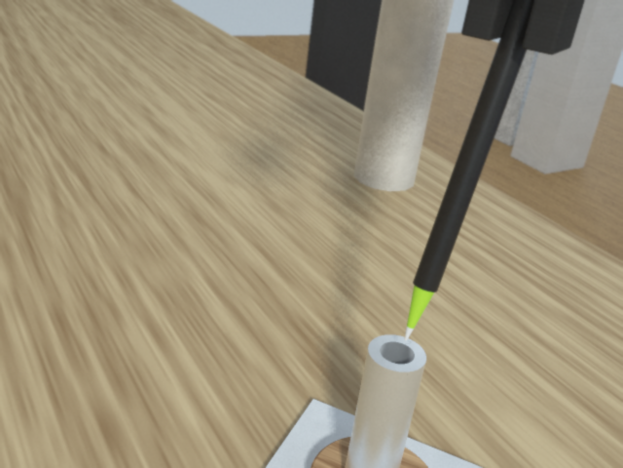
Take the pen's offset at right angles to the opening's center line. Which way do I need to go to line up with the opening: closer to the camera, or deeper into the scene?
Deeper into the scene.
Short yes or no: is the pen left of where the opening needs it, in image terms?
No
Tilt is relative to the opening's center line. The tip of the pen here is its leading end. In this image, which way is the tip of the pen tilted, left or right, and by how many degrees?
Left, 6.9 degrees
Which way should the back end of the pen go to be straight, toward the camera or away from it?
Toward the camera, by 13.3°.
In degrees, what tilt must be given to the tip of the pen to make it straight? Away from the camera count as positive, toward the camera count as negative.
+13.3°
